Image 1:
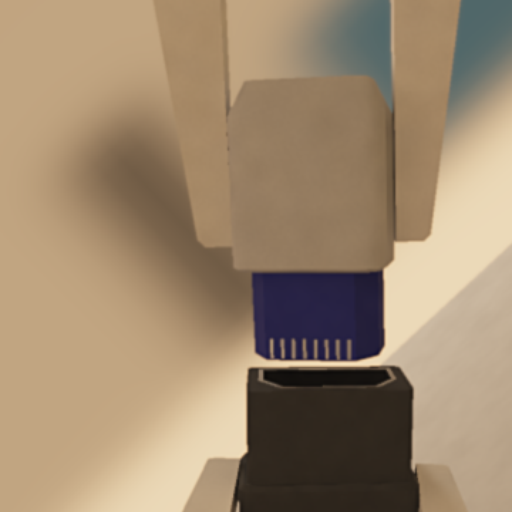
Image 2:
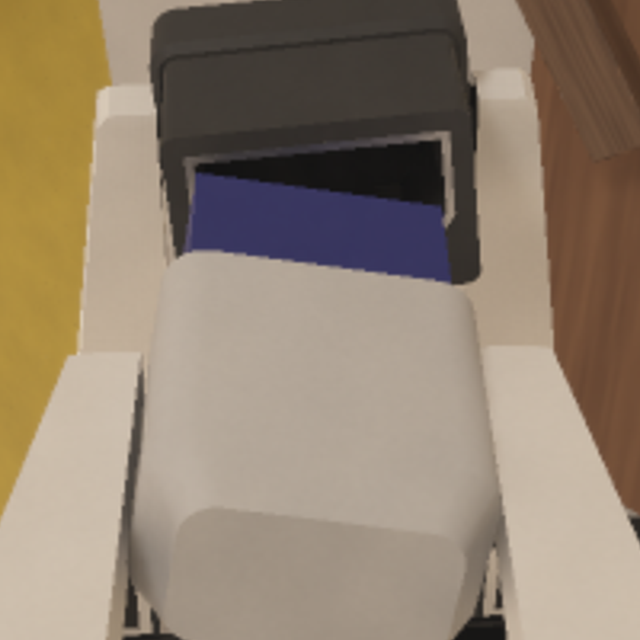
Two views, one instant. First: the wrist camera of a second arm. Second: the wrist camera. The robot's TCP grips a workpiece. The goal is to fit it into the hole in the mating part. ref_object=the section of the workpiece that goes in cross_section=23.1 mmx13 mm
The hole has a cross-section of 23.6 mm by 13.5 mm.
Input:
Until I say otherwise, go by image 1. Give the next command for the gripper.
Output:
Turn the workpiece 15° counterclockwise, as seen from its rear end. Shift the workpiece 2 mm right and 1 mm to the far side. Then push it straight in.

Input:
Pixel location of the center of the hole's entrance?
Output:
[327, 377]

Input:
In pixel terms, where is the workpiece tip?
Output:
[317, 353]

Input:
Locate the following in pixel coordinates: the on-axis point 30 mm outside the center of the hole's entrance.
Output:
[328, 214]

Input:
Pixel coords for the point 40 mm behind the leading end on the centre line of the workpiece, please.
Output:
[311, 129]

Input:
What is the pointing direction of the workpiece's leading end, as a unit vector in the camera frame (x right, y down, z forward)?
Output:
[0.03, 0.98, 0.19]

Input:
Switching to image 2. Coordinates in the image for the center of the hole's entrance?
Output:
[323, 212]

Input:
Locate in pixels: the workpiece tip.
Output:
[308, 247]

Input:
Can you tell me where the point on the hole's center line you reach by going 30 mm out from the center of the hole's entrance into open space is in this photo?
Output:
[340, 392]

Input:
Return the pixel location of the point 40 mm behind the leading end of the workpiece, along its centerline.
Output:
[312, 518]

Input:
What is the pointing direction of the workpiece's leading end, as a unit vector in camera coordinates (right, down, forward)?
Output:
[-0.01, -0.48, 0.88]

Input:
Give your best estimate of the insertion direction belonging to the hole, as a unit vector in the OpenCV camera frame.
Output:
[-0.04, -0.47, 0.88]

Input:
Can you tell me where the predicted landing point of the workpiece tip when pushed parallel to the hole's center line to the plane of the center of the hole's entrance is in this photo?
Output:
[306, 222]

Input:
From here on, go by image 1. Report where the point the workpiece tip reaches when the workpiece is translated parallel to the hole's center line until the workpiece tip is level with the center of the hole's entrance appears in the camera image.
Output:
[317, 379]

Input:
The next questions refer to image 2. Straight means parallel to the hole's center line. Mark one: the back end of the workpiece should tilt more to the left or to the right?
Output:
right

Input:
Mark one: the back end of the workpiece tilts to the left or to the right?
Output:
left
